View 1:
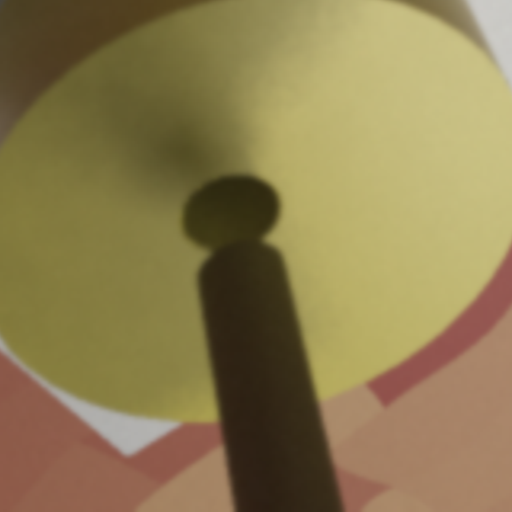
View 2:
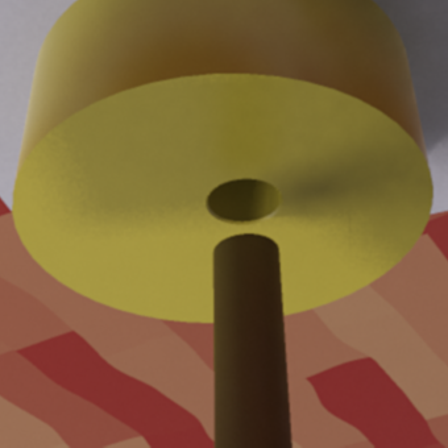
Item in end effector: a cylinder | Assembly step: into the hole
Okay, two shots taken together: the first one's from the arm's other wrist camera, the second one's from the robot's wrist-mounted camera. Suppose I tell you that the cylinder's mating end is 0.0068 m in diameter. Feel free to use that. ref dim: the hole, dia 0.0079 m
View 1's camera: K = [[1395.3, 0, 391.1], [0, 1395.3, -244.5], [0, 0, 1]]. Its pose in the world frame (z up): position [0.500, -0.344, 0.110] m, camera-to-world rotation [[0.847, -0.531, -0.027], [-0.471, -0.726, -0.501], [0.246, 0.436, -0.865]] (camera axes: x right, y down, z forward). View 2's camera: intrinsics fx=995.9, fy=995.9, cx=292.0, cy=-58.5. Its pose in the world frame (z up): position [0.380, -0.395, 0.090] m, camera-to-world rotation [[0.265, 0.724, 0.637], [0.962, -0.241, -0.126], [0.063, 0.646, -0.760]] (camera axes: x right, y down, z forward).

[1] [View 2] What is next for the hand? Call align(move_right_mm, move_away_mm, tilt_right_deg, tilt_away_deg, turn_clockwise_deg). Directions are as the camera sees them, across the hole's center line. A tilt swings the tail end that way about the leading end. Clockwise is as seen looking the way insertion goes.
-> align(0.0, 0.1, 0, 0, 0)
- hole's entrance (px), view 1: [231, 214]
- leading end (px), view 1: [241, 273]
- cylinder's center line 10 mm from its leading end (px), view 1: [263, 381]
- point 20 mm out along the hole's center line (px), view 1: [274, 428]
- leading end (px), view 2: [246, 252]
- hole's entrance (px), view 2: [244, 202]
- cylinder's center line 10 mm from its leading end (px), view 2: [249, 345]
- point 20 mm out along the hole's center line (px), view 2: [250, 385]
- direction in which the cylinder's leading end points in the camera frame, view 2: [-0.07, -0.65, 0.76]
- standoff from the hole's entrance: 0.0062 m
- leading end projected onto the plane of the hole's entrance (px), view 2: [244, 201]
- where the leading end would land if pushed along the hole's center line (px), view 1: [229, 214]
